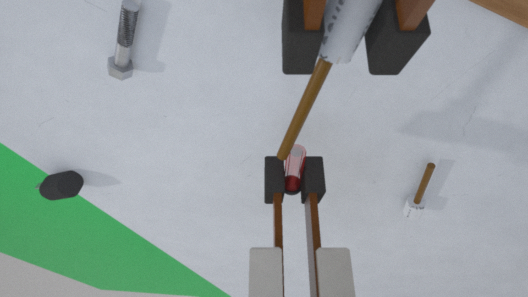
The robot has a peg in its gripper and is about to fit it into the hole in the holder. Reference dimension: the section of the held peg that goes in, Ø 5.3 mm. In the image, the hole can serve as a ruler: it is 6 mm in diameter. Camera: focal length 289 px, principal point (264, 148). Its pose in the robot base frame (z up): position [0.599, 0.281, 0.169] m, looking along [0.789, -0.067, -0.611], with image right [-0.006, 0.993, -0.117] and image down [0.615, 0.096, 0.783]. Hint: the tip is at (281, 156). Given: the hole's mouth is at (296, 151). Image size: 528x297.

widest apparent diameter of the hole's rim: 13 px
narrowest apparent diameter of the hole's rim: 10 px
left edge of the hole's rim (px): (290, 150)
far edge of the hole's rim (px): (297, 146)
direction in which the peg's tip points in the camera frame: [-0.26, 0.67, 0.69]

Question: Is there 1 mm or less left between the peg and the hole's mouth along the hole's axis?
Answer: yes
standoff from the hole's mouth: 0.9 mm
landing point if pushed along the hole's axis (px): (281, 157)
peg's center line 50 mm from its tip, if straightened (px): (290, 65)

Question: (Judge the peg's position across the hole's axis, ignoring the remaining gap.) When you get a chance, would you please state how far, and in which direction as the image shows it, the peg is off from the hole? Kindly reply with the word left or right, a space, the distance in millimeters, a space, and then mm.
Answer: left 6.4 mm

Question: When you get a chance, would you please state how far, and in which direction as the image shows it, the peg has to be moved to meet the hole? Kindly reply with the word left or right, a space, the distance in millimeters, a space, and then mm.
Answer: right 6.4 mm

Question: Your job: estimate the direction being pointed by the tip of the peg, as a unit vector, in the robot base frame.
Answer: [0.96, -0.24, 0.13]

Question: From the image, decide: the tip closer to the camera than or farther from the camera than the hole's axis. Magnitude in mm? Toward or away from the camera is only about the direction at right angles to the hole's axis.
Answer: closer, 4.2 mm

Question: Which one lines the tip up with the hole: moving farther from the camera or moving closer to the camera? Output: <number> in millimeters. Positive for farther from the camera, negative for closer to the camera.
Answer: 4.2

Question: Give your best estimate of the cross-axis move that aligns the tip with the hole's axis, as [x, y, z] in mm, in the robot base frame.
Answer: [0.0, 6.6, -4.0]

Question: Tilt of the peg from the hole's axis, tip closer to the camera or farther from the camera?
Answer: closer

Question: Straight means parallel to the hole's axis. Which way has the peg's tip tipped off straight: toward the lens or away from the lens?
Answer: Toward the lens, by 9°.

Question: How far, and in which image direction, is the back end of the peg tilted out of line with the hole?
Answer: 14° to the right

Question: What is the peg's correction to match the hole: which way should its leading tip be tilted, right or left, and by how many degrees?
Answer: Right, 14 degrees

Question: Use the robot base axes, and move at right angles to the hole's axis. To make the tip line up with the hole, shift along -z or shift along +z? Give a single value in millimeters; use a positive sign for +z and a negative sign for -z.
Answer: -4.0

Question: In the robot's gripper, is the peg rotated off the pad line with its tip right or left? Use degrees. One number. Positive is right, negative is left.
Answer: -15
